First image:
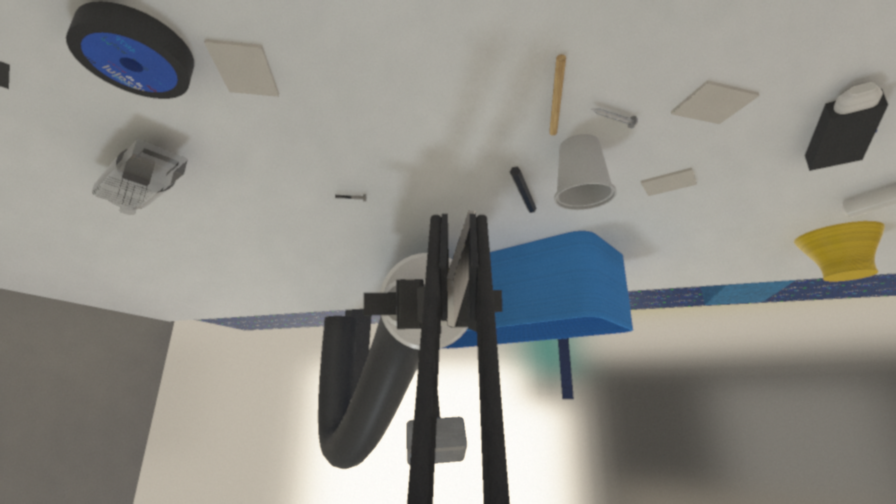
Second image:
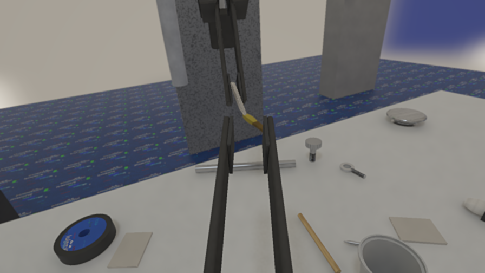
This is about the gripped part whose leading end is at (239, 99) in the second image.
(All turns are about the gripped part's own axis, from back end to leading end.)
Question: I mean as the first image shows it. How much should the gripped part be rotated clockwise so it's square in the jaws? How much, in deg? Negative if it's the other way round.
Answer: -15
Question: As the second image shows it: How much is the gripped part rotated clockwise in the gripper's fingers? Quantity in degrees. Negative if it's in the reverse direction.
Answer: -15
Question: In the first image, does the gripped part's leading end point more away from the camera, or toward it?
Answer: Away
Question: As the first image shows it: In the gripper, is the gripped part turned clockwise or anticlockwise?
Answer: Clockwise
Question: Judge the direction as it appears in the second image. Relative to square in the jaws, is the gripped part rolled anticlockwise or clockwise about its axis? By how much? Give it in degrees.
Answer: 15 degrees anticlockwise
